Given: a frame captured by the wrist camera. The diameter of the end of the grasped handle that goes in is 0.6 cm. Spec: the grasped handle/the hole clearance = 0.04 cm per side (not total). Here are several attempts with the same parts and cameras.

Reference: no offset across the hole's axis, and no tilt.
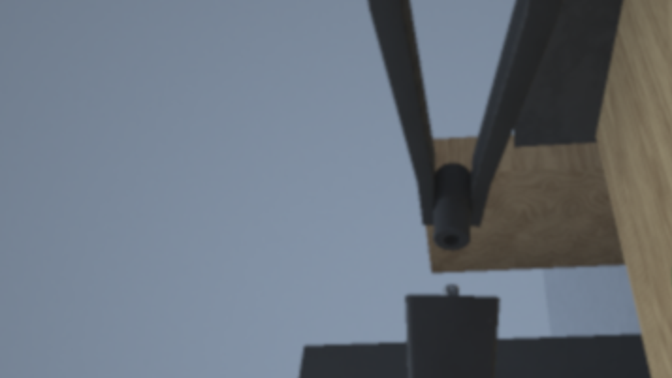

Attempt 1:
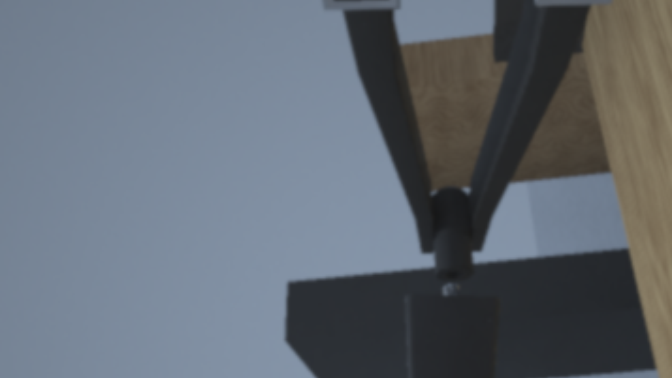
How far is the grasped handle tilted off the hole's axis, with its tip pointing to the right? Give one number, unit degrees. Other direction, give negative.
4
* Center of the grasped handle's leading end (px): x=451, y=287
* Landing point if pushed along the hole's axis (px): x=450, y=275

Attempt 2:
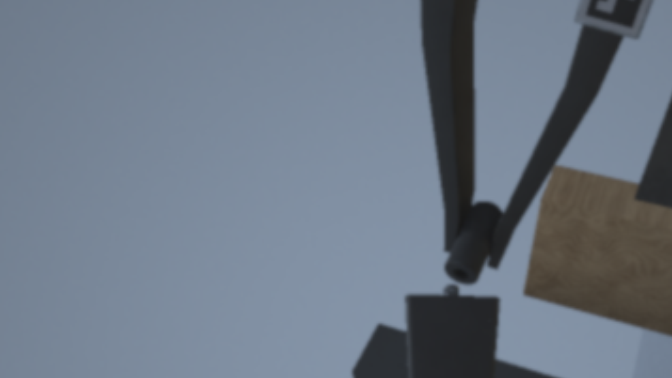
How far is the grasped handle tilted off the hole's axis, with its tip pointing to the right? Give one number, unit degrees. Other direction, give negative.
-21
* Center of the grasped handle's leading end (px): x=451, y=287
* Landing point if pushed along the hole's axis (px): x=462, y=262

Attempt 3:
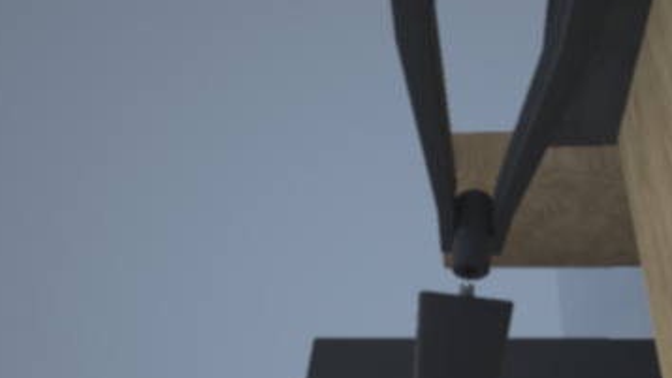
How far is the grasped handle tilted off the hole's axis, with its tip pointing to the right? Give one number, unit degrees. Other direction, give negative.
3
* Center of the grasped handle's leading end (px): x=467, y=286
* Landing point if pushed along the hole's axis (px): x=468, y=270

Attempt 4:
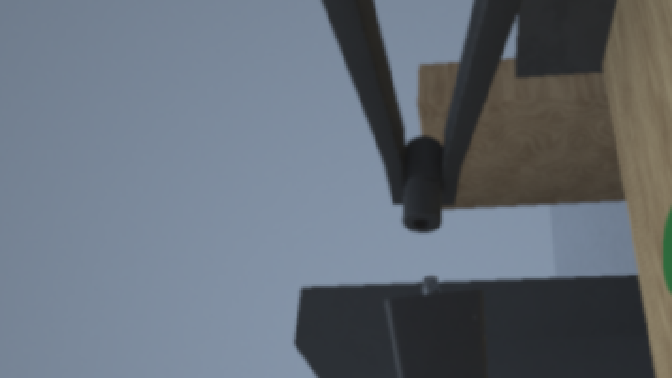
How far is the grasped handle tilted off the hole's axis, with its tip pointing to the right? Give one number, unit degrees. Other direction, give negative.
-8
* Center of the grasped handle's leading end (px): x=429, y=278
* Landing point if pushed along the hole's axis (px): x=431, y=225

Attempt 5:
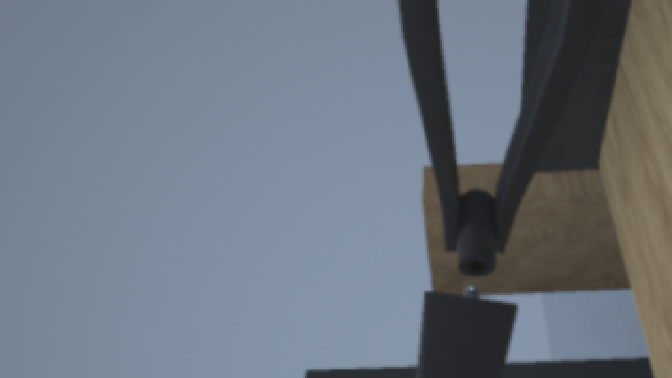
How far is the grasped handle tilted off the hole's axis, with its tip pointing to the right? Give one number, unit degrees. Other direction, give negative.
8
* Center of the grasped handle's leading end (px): x=472, y=290
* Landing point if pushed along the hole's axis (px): x=472, y=266

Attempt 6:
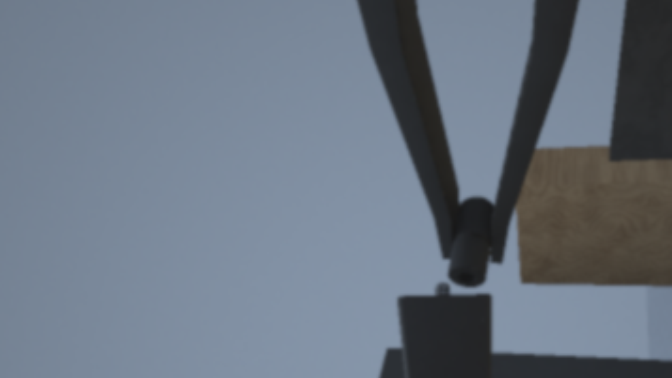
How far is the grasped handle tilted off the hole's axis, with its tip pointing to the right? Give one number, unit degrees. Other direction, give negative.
-12
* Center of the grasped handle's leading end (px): x=442, y=286
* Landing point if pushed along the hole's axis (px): x=444, y=275

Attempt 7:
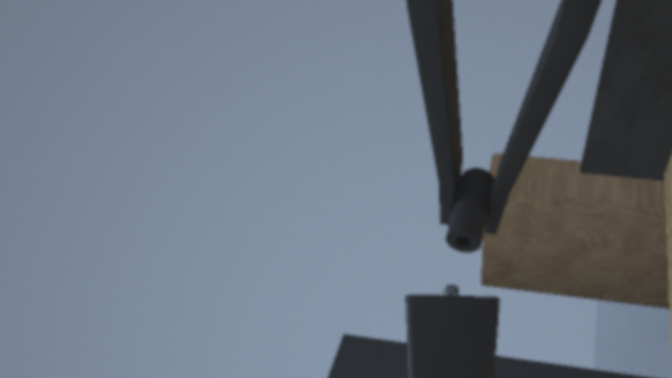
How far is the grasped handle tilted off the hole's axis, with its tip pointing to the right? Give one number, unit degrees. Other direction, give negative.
-11
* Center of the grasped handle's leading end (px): x=451, y=287
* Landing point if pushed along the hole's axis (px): x=463, y=238
